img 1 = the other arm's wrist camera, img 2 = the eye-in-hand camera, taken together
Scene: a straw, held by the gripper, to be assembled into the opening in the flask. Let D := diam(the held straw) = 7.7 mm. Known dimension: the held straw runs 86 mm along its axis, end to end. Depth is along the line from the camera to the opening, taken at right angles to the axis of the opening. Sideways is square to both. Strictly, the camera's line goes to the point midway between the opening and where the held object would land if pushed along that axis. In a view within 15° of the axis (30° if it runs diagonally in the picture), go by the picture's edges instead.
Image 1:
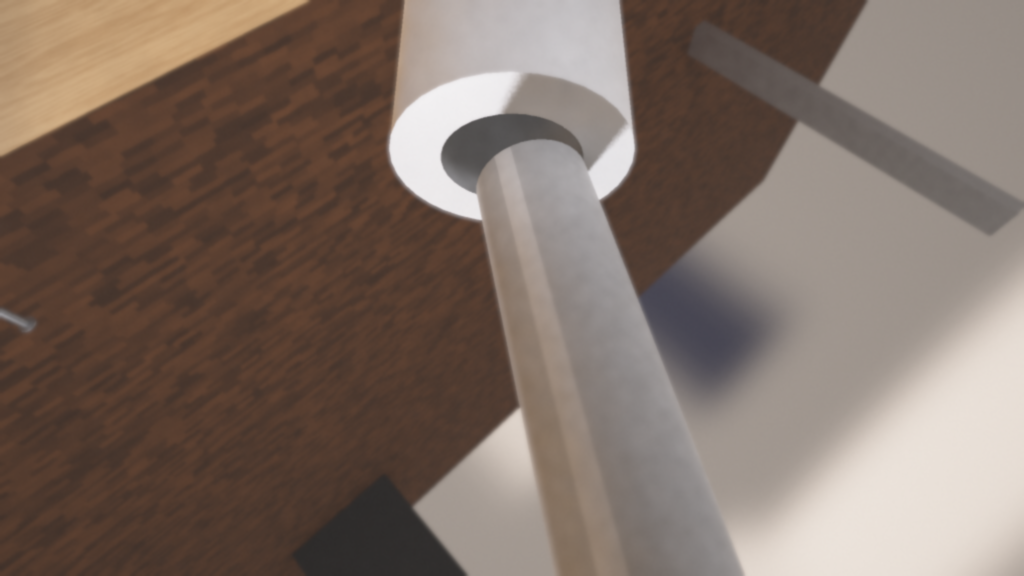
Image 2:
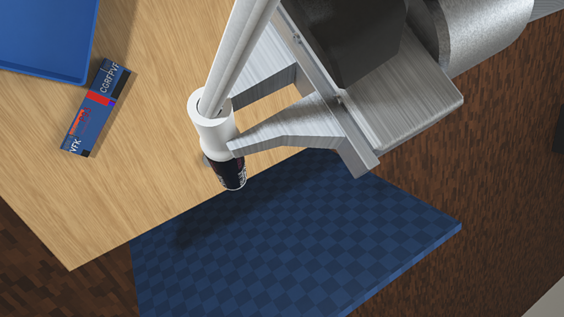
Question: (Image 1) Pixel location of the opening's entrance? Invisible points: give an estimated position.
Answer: (511, 161)

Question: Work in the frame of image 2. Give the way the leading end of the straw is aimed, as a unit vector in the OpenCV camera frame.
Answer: [-0.37, 0.22, 0.90]

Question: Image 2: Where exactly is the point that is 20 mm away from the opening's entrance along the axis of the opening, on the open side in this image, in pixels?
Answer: (200, 78)

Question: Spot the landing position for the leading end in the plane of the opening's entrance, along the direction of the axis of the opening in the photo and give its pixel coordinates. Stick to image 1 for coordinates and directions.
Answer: (531, 169)

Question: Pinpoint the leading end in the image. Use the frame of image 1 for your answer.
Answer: (532, 185)

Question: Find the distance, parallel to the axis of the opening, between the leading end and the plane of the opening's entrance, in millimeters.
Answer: 1 mm

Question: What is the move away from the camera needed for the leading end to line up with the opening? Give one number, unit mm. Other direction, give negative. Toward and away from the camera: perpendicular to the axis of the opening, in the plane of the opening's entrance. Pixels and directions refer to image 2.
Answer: 2

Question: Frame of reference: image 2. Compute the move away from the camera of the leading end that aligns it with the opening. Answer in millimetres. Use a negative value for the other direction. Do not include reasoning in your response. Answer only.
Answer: 2

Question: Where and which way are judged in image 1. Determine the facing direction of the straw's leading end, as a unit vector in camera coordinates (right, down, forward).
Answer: [-0.18, -0.78, 0.60]

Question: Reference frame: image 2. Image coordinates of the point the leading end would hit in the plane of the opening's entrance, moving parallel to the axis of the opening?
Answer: (209, 110)

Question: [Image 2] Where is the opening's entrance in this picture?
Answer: (209, 105)

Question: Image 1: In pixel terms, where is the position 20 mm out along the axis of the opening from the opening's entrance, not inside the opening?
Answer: (511, 471)

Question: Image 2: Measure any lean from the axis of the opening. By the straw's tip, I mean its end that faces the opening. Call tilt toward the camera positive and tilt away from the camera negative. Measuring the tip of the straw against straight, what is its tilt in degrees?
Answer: -8°

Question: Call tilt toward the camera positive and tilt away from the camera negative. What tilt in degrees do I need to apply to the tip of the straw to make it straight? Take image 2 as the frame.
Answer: +8°

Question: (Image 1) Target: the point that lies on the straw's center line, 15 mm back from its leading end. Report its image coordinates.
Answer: (588, 378)

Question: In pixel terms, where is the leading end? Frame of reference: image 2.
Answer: (208, 108)

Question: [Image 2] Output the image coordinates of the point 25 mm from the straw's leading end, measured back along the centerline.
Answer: (222, 77)

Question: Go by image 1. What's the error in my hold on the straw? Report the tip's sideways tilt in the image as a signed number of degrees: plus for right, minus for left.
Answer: -10°

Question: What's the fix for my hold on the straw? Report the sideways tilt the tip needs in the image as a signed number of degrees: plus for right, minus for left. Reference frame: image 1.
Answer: 10°
